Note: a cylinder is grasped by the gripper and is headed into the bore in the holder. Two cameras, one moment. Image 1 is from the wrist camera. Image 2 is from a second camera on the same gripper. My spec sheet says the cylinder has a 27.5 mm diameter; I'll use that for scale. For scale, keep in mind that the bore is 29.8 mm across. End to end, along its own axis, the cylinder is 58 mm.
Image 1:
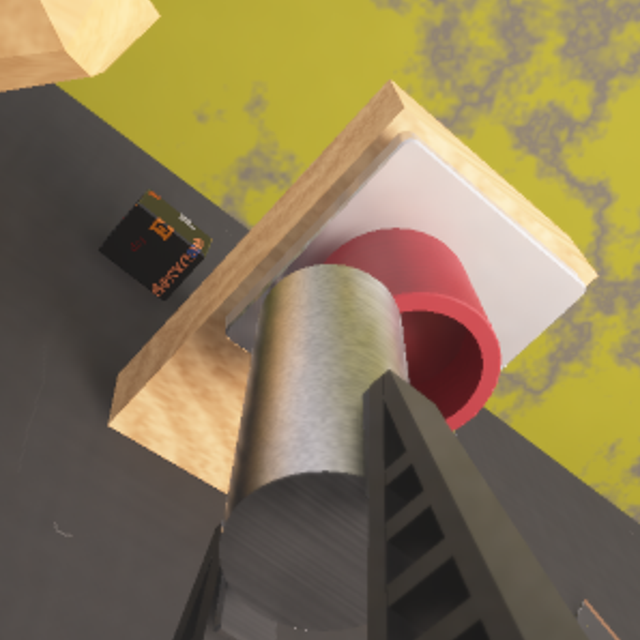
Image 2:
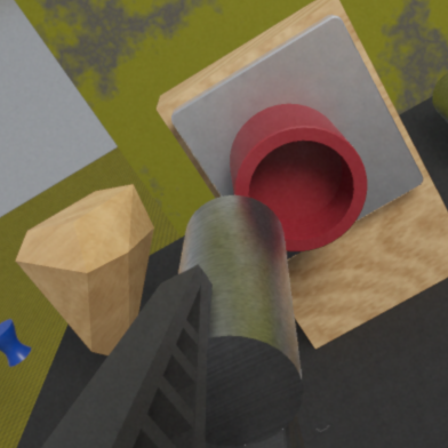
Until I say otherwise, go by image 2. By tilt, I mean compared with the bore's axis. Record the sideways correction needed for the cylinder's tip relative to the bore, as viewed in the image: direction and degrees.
Left, 5°
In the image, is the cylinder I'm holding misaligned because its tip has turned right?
Yes
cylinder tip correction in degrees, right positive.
-5
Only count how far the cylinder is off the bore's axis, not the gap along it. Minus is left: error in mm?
-21.6 mm
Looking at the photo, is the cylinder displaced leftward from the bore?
Yes
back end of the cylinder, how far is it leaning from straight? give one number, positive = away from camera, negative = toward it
+4°
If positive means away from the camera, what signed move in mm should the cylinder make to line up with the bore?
-6.6 mm
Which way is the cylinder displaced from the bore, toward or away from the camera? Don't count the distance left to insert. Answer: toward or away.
away
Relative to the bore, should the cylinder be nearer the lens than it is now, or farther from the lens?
Nearer
